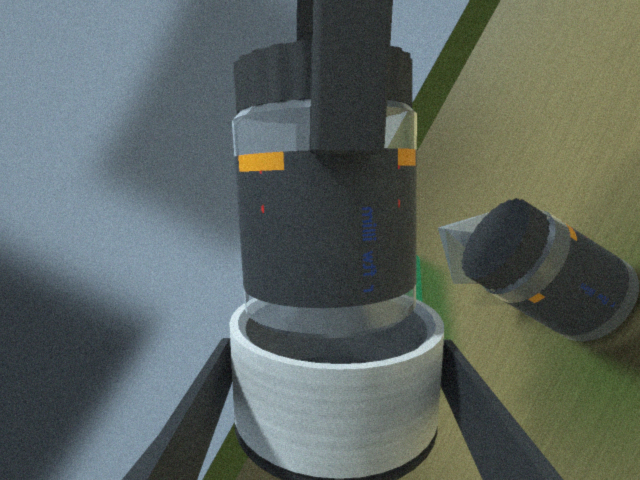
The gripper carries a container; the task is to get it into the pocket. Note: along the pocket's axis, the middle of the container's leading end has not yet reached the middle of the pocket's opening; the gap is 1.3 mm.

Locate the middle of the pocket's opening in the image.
(335, 315)

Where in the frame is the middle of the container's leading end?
(330, 306)

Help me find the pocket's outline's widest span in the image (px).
182

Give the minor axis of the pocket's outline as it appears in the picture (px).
72

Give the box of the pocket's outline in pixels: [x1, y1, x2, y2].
[245, 287, 427, 359]

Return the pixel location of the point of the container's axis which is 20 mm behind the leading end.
(328, 241)

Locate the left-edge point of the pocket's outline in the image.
(247, 314)

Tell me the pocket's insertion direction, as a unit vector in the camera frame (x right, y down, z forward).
[0.00, 0.98, 0.20]

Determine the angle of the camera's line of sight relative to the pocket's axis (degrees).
68

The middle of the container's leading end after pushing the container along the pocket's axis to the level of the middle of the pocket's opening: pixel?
(330, 310)

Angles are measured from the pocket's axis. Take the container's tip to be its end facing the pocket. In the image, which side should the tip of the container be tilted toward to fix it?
Left

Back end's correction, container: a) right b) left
a

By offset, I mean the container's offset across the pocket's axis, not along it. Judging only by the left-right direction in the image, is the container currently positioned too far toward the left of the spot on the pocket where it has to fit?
Yes

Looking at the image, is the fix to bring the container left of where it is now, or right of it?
The fix is to bring it right.

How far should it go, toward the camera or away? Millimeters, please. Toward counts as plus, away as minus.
+3.8 mm

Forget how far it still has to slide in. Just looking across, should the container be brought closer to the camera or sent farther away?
closer

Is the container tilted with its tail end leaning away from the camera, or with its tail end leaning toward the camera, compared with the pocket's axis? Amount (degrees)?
2° away

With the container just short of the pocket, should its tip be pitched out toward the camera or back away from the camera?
Back away from the camera
